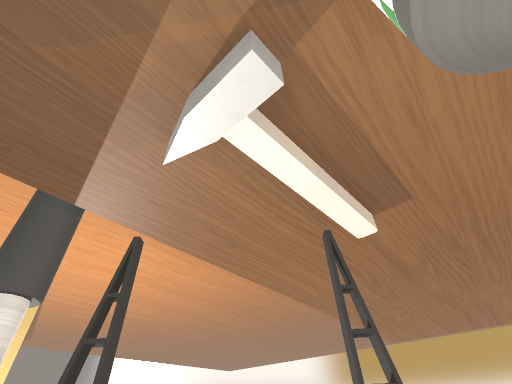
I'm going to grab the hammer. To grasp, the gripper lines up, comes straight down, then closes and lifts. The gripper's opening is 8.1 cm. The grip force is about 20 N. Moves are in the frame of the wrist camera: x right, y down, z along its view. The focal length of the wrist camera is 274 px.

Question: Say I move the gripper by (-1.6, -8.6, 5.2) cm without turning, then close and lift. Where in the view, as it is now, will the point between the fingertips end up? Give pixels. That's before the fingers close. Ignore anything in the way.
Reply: (215, 87)

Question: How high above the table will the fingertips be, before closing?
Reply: 1.3 cm

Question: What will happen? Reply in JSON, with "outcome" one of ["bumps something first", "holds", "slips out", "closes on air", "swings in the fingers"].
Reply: {"outcome": "swings in the fingers"}
